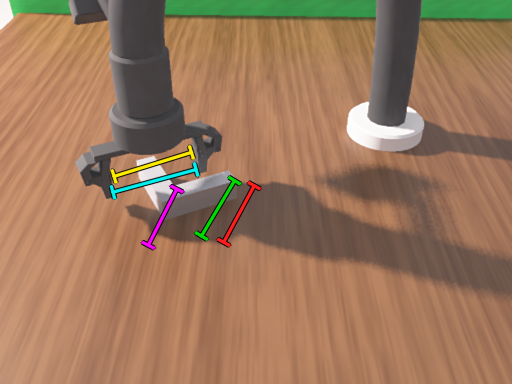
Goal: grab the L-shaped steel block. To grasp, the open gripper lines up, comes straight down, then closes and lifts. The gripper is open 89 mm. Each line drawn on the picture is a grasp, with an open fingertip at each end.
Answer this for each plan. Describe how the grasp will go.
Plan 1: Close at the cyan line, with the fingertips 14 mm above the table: It's held firmly, and lifts cleanly.
